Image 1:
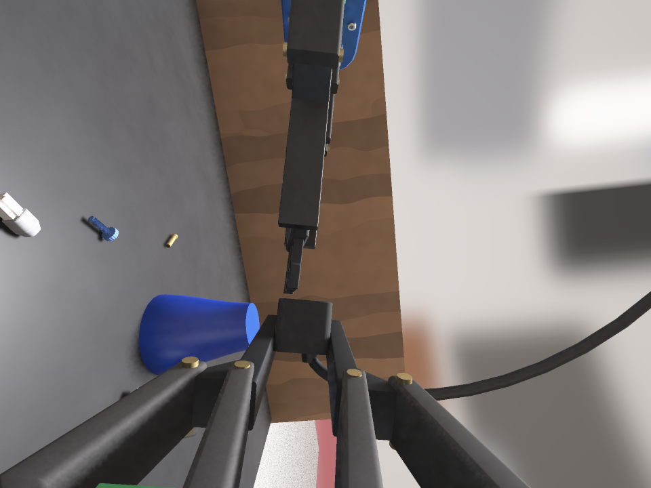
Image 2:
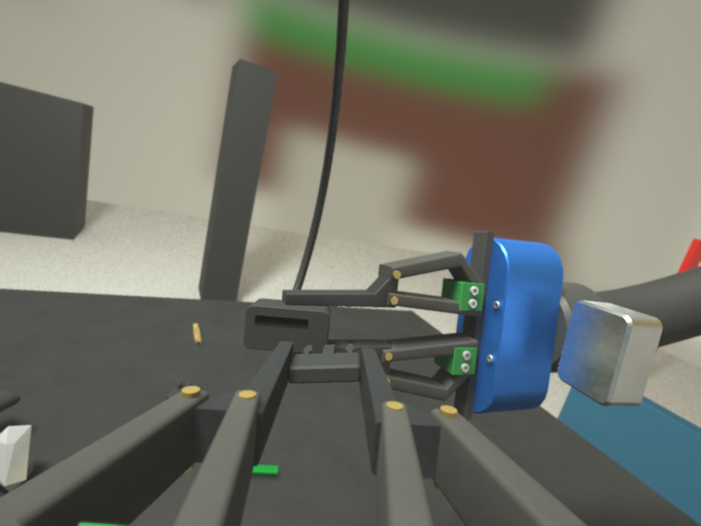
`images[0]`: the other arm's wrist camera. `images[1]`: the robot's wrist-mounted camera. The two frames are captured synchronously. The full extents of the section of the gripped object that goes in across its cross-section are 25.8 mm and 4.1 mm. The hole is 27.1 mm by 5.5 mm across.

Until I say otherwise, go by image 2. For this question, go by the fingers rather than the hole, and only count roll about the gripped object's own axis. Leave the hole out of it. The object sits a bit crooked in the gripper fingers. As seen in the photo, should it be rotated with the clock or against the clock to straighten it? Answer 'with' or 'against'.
with

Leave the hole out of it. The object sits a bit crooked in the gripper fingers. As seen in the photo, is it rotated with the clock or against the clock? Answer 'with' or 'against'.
against

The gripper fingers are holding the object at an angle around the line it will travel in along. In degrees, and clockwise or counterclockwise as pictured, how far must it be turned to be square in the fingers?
7 degrees, clockwise

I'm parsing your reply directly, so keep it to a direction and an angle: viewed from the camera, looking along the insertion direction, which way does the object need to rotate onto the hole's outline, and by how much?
clockwise 7°

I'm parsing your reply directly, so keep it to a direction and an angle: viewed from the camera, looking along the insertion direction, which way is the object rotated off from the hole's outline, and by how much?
counterclockwise 7°

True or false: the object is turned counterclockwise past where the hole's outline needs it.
True

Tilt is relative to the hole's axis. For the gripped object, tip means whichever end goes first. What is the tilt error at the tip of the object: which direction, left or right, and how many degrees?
Right, 3°

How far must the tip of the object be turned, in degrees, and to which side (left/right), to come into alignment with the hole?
3 degrees, left

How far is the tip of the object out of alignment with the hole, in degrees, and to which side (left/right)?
3 degrees, right

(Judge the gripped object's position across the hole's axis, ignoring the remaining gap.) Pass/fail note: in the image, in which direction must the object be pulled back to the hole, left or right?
Left

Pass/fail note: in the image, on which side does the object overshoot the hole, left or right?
Right

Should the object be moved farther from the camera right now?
No

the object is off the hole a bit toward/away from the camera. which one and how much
away, 4.0 mm

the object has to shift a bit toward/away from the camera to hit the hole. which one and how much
toward, 4.0 mm
